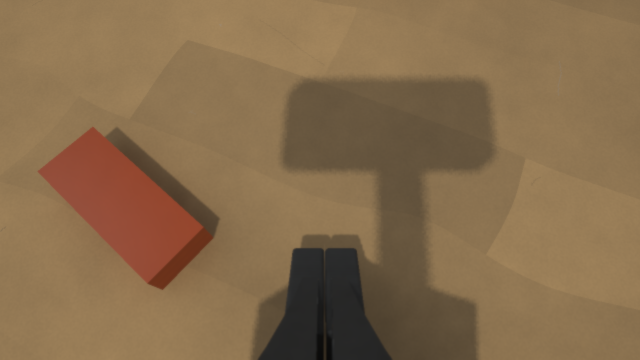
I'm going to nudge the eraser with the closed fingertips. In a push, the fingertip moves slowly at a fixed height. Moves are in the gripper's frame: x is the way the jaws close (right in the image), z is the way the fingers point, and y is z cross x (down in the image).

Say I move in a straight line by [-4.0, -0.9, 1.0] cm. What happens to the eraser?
It slides along with almost no turn.

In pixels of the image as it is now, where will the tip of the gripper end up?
[192, 225]

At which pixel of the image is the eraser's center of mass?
[126, 205]
